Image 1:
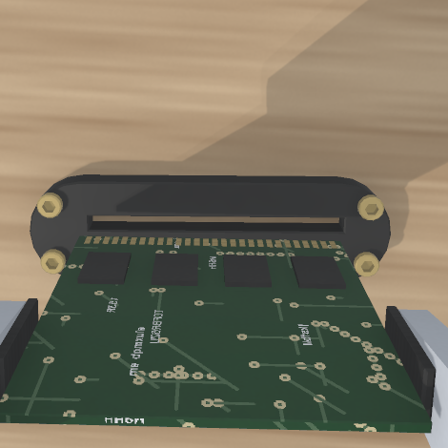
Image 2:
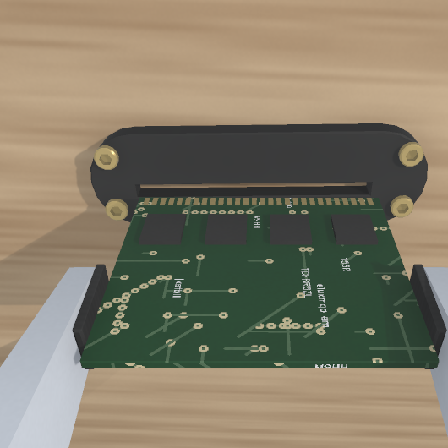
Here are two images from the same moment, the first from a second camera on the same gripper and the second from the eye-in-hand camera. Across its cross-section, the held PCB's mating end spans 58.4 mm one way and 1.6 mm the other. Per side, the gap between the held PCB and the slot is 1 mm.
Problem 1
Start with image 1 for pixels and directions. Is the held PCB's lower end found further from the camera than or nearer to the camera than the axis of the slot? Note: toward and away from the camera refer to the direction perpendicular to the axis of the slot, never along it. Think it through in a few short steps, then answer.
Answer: Image 1: leading end at [209, 241], slot at [216, 224]
Image 2: leading end at [259, 200], slot at [252, 190]
Let g be the gap along the axis, d the offset away from image 1's camera, and s the offset to the right in image 1
s ≈ -1.6 mm
In image 1 it looks 3.7 mm out along the axis: 0.4 g + 0.92 d + 0.01 s = 3.7
In image 2 it looks 2.3 mm out along the axis: 0.46 g - 0.89 d + 0.06 s = 2.3
Solving: g = 7.1 mm, d = 1.0 mm
Answer: further
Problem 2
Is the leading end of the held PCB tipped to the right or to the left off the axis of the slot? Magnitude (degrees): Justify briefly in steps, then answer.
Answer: Leading end at [209, 241]
50 mm back along its center line: [211, 393]
If it were straight, that would be at [211, 393]
The difference has a component of 0.0 px to the right
At about 6.99 px/mm, that's 0.0 / 6.99 = 0.0 mm
Its back end leans asin(0.0 / 50) = 0° that way
Answer: 0 degrees
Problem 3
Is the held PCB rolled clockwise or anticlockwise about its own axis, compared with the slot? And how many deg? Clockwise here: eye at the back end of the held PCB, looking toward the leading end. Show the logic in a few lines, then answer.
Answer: Across its leading end, its midline runs from [83, 238] to [335, 243]
Matched to the slot, that would run from [83, 240] to [335, 242]
So it's rolled about 1° clockwise
Answer: clockwise, 1 degree
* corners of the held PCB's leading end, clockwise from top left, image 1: [83, 235], [335, 240], [335, 247], [83, 242]
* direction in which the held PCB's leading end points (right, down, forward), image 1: [0.02, -0.23, 0.97]
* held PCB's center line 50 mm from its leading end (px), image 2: [259, 339]
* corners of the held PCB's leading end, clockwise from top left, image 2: [143, 197], [374, 197], [373, 203], [144, 203]
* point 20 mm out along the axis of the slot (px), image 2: [252, 231]
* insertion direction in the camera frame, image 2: [0.00, -0.62, 0.78]
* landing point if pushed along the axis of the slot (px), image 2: [259, 186]
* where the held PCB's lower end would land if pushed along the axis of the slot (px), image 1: [209, 228]
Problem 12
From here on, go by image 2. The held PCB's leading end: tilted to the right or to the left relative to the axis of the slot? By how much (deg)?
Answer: 0 degrees
